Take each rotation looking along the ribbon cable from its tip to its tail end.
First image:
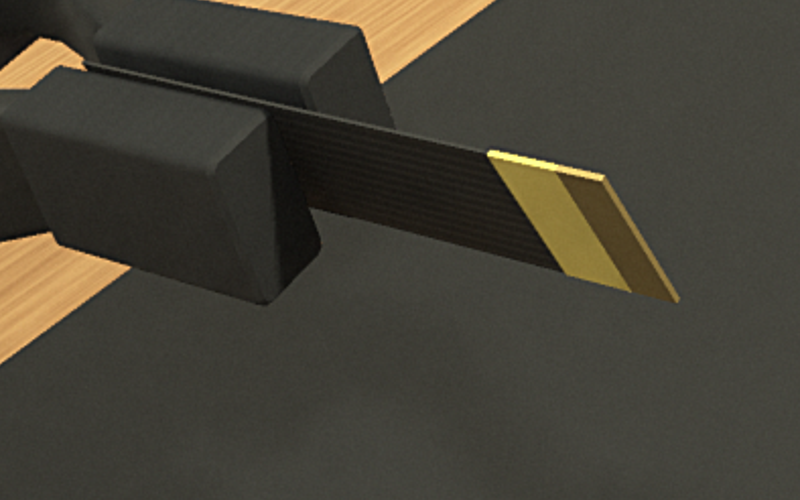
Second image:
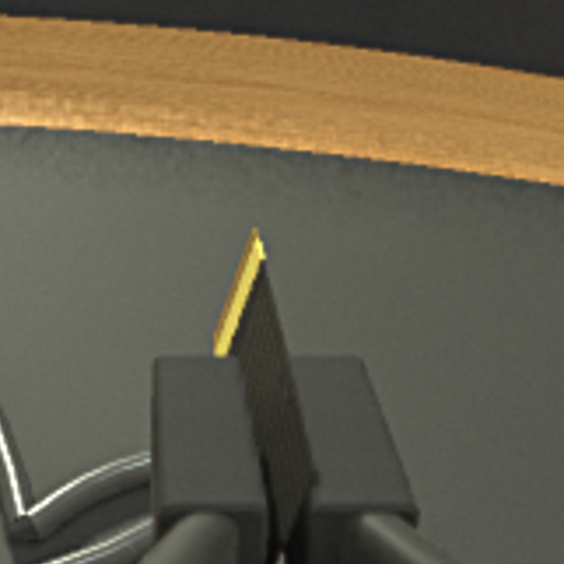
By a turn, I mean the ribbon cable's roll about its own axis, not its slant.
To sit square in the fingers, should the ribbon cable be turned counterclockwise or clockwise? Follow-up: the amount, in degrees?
16 degrees clockwise

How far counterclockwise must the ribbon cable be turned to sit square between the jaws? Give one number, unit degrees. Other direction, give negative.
-16
